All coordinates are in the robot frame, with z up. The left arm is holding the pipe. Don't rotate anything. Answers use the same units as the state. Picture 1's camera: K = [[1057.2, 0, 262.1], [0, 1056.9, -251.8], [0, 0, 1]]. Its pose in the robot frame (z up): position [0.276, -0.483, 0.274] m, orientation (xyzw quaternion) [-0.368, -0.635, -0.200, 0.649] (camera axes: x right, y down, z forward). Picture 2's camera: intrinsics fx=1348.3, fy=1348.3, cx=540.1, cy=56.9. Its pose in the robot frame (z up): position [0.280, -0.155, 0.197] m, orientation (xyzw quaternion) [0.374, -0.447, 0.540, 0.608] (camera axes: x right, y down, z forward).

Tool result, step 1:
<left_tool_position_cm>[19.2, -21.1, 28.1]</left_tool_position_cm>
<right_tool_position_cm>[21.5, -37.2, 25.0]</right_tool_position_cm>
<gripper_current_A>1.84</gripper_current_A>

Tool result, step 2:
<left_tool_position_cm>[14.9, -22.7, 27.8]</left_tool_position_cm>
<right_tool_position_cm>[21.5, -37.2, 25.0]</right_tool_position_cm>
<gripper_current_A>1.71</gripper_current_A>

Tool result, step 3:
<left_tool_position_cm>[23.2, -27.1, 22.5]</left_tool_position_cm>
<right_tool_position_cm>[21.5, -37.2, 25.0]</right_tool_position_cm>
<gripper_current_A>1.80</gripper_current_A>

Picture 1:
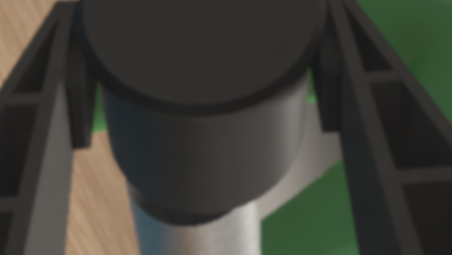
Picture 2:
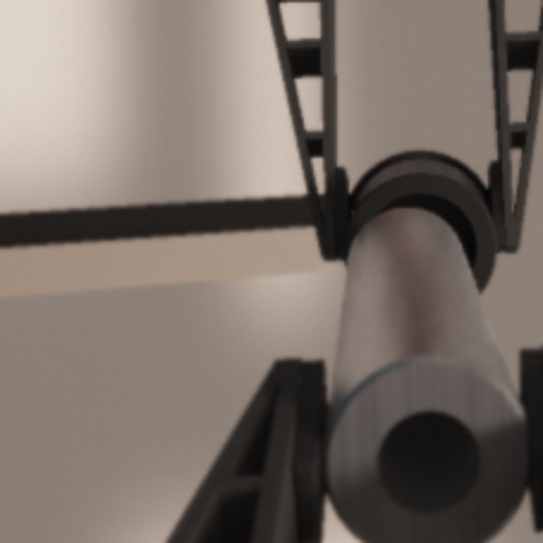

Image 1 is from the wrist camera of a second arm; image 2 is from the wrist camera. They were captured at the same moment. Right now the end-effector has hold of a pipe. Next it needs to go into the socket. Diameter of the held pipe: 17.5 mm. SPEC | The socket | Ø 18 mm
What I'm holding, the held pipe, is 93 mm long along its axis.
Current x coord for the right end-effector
21.5
